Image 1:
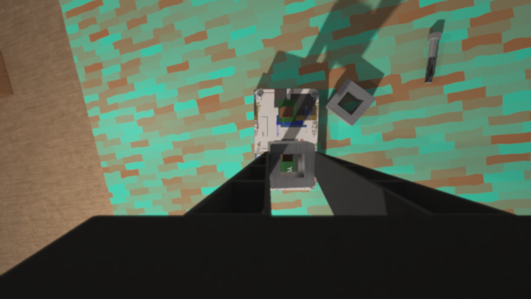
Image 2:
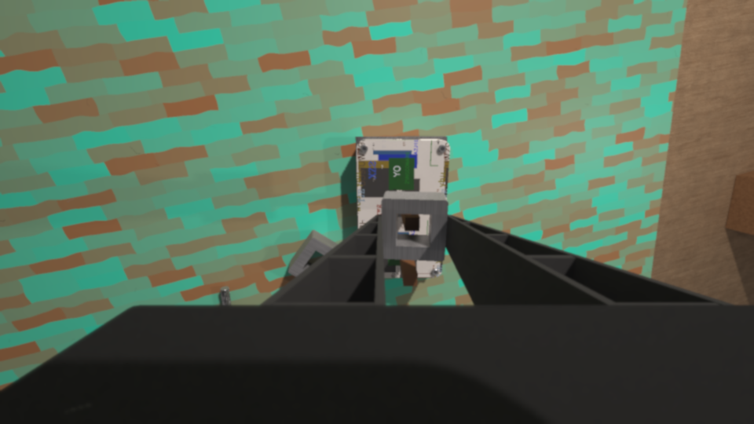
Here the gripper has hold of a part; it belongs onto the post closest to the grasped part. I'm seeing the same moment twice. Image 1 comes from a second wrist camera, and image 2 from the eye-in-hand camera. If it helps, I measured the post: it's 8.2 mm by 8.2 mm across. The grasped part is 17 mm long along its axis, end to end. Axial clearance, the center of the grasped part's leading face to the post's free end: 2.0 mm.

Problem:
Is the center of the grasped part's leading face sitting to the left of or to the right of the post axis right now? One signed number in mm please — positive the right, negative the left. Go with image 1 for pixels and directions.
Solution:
0
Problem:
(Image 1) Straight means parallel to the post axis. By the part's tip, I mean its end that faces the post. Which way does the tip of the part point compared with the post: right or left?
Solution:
Left
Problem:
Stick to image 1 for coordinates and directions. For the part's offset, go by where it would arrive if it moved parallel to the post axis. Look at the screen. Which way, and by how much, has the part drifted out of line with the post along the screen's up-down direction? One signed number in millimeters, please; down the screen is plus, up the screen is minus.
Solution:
+3 mm
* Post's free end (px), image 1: (287, 156)
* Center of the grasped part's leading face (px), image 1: (287, 161)
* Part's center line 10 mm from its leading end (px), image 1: (290, 163)
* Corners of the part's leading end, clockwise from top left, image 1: (267, 141), (307, 140), (306, 180), (267, 181)
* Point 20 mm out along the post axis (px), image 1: (290, 161)
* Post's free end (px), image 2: (412, 224)
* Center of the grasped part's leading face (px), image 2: (413, 219)
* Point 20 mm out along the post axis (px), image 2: (416, 237)
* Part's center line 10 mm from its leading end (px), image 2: (413, 225)
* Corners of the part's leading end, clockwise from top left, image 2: (384, 190), (444, 192), (441, 247), (384, 245)
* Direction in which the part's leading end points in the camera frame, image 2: [0.11, -0.28, 0.95]
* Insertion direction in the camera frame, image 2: [0.00, -0.27, 0.96]
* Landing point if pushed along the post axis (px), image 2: (413, 218)
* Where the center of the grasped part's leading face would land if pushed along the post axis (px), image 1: (287, 160)
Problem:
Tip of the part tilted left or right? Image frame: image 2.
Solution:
Right
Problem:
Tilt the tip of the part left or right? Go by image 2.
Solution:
Left
